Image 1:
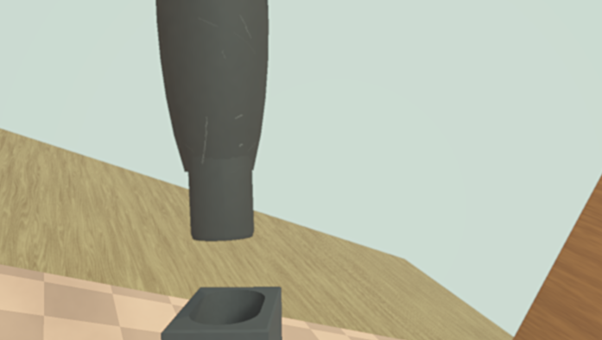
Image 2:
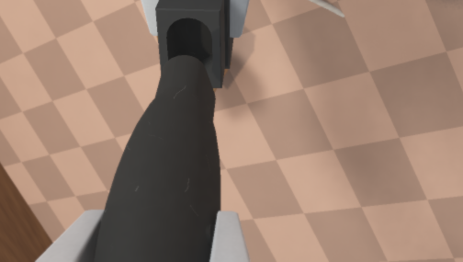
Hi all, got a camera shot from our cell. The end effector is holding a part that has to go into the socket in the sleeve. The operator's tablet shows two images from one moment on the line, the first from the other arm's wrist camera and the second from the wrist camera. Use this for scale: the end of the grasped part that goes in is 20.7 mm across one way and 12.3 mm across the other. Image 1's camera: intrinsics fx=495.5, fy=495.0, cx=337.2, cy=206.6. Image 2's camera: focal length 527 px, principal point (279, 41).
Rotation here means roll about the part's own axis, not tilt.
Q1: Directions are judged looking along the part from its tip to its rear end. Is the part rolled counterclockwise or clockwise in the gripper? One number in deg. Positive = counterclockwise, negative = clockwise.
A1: -15
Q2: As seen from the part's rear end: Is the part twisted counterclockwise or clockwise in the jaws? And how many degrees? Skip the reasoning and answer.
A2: Counterclockwise, 15°
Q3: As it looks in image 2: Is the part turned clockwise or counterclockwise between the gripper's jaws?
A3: Counterclockwise
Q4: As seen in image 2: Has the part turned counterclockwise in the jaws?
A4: Yes
